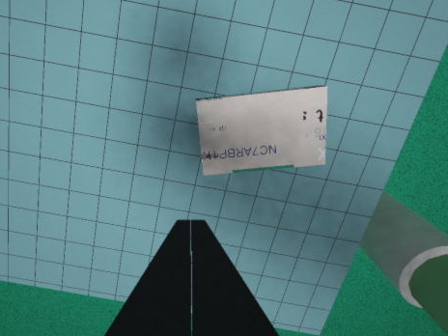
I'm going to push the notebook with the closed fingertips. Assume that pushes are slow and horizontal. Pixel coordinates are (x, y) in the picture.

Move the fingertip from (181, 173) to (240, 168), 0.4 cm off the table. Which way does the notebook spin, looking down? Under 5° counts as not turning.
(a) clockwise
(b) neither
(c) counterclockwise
c

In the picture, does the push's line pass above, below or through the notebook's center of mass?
Below it

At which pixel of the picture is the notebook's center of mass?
(260, 131)
